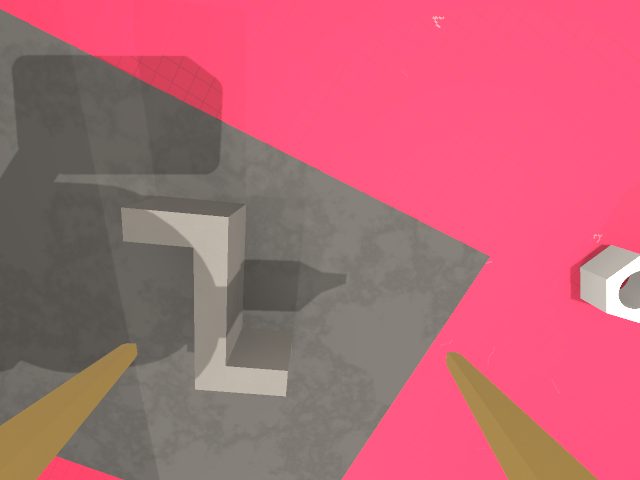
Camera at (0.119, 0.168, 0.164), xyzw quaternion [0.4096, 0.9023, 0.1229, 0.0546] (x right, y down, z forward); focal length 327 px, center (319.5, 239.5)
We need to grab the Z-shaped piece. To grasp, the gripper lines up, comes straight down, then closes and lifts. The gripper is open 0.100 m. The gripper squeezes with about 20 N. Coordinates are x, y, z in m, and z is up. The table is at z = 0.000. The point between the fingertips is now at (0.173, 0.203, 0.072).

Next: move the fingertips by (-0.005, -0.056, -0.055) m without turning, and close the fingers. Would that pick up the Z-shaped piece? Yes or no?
No

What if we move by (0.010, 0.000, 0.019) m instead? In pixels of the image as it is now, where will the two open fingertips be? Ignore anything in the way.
(79, 413) and (444, 422)

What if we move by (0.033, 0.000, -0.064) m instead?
(166, 319) and (355, 325)

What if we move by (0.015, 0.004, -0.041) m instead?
(174, 322) and (394, 329)
